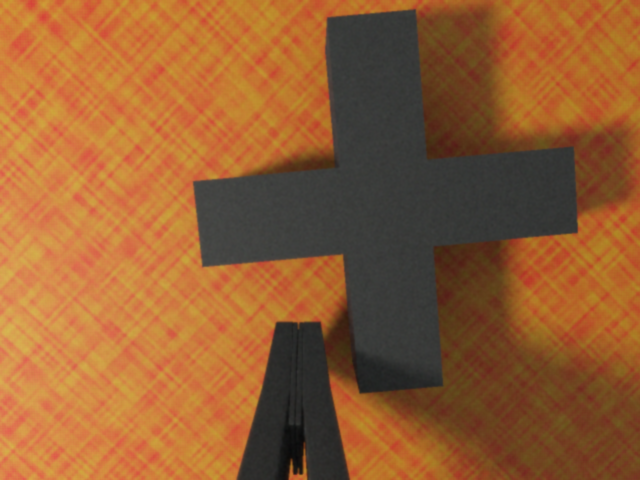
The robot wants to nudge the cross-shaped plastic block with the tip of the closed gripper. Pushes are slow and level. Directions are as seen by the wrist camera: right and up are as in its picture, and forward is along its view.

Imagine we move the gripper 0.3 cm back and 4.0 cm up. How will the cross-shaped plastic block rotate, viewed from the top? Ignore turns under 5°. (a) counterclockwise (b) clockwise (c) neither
b

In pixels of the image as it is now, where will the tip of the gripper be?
(299, 200)
